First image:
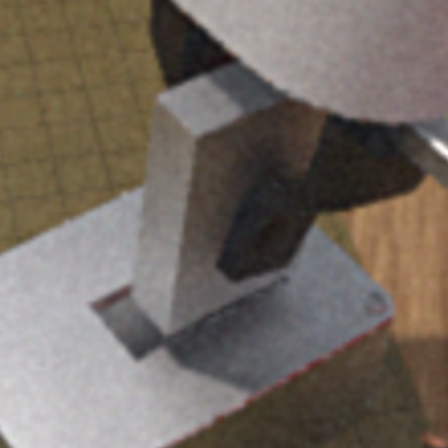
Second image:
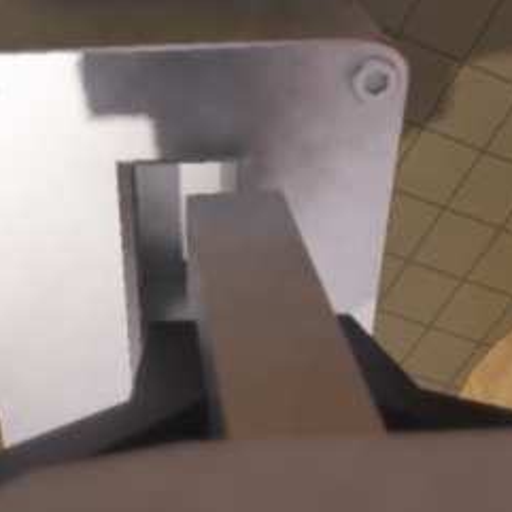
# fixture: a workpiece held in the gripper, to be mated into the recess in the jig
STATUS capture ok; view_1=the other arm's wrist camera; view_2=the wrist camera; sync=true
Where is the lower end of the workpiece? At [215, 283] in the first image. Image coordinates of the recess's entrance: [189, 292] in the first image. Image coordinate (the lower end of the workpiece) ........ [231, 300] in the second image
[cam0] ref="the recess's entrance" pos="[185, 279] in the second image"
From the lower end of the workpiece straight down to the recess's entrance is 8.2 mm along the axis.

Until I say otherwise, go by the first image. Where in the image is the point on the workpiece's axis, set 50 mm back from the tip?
[246, 120]

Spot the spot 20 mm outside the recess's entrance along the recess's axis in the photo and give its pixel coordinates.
[194, 234]

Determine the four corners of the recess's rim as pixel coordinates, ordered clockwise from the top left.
[99, 306], [236, 236], [277, 278], [138, 352]

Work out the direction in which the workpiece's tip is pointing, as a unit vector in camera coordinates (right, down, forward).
[-0.02, 0.66, 0.75]

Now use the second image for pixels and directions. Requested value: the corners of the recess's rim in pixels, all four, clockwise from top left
[129, 172], [237, 168], [233, 370], [142, 374]

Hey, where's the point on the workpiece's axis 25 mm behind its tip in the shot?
[260, 425]

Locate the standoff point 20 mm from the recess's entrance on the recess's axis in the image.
[193, 367]

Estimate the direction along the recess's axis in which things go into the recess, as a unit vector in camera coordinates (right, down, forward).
[-0.03, -0.50, 0.86]

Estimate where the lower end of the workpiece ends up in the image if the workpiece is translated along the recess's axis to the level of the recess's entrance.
[226, 268]

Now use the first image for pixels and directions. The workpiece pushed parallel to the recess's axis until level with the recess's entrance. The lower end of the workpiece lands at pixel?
[212, 306]

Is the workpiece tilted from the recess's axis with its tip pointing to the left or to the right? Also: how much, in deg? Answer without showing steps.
left, 3 degrees

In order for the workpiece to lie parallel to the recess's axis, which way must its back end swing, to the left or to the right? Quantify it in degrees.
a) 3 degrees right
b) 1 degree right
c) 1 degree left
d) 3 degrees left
d

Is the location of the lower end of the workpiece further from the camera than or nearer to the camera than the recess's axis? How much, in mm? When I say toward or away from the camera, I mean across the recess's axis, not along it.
nearer, 3.5 mm

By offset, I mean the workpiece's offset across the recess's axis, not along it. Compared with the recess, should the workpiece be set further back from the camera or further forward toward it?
Further back

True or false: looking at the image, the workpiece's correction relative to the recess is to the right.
False

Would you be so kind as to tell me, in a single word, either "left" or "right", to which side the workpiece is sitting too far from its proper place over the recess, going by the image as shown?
right
